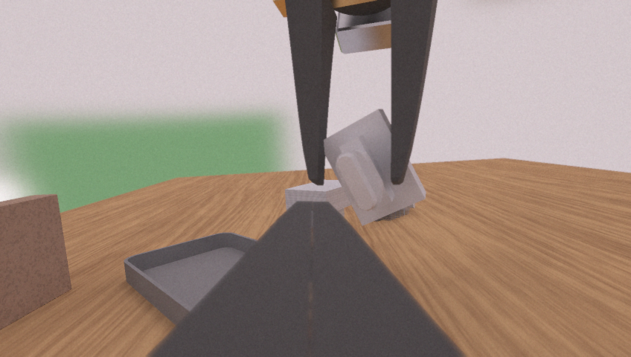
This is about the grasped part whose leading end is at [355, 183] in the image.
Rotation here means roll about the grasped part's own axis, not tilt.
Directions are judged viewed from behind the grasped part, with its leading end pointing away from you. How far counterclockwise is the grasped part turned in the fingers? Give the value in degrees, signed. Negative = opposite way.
-25
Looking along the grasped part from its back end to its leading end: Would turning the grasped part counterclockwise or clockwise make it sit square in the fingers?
Counterclockwise
